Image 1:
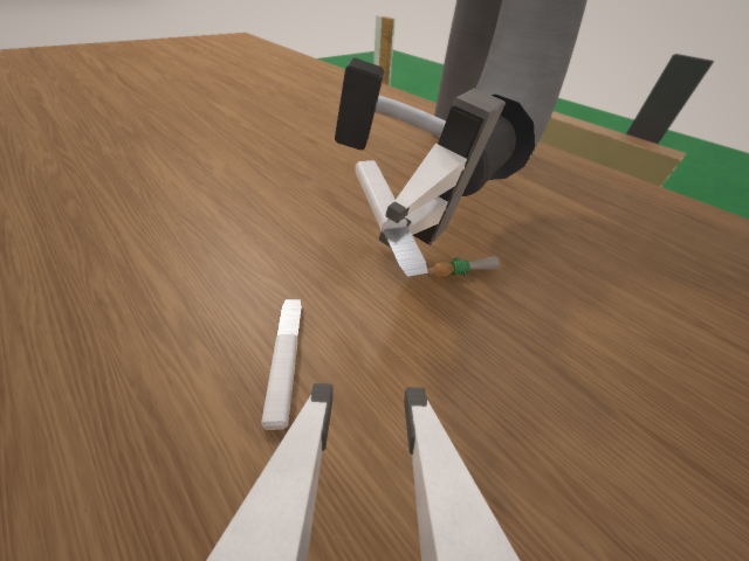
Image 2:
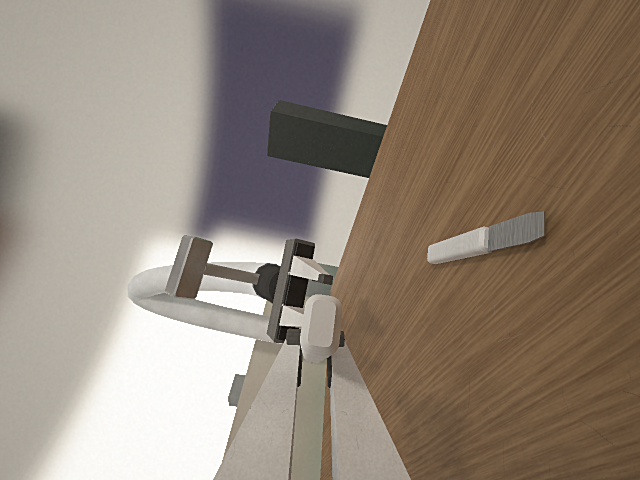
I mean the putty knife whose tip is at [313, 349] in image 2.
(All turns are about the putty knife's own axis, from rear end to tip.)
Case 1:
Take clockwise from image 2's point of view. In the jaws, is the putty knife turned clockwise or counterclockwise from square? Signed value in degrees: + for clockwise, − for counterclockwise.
6.0

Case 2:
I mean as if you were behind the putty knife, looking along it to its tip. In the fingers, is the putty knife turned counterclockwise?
no

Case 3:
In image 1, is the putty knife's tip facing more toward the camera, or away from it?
toward

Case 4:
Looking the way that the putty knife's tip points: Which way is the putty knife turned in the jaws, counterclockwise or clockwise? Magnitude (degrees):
clockwise, 6.0°
